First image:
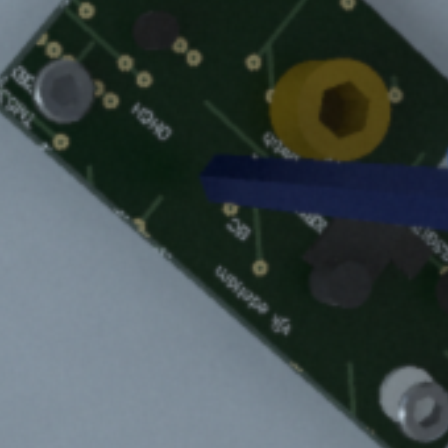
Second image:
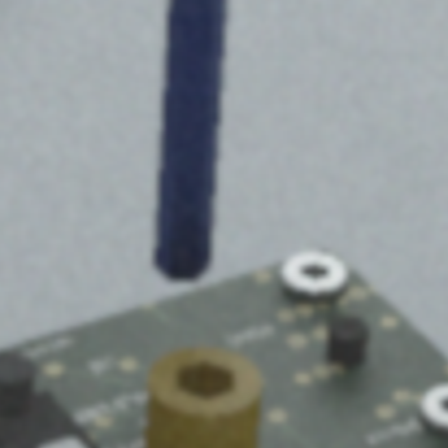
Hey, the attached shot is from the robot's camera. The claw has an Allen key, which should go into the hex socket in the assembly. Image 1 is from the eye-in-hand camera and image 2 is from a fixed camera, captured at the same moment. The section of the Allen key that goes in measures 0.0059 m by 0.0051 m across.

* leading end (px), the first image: (223, 179)
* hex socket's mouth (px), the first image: (344, 109)
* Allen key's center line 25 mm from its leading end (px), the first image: (313, 187)
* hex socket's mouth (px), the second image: (204, 380)
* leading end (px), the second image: (181, 269)
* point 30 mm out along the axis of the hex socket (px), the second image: (221, 120)
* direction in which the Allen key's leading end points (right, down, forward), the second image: [0.03, 0.79, 0.61]
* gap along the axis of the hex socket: 1.6 mm
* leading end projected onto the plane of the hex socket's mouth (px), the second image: (181, 282)
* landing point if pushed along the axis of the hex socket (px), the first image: (218, 178)
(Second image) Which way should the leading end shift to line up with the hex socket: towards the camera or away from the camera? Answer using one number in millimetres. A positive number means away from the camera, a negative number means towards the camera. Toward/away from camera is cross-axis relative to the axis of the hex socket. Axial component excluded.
-16.1
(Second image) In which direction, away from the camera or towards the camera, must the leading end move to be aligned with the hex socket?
towards
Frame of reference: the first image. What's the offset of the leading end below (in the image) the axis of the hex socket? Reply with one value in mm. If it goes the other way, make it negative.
8.1
